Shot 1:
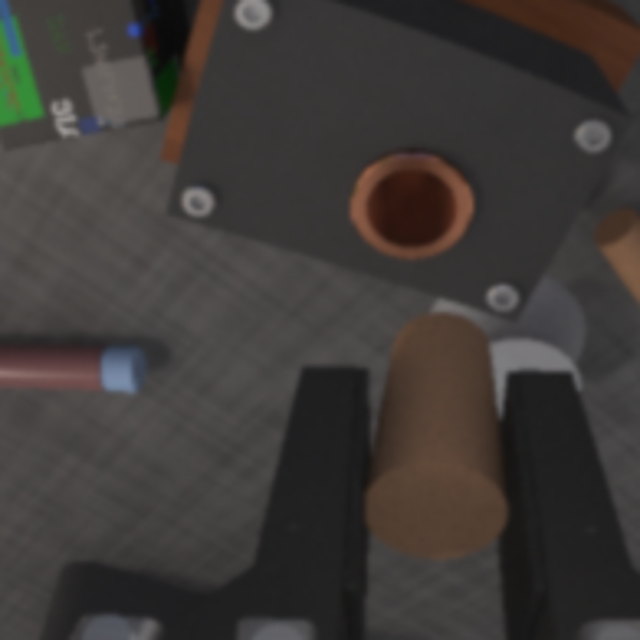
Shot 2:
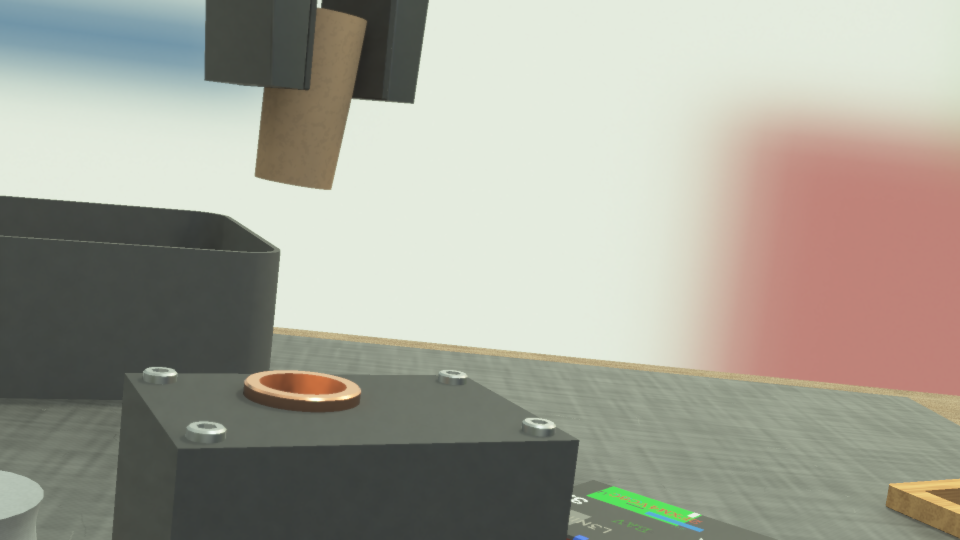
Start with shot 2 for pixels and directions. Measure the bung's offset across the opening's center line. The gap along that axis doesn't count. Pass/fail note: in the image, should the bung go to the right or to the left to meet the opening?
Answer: To the right
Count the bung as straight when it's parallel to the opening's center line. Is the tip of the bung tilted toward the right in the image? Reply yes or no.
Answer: no
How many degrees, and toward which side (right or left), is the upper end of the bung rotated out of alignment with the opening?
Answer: 4° to the right
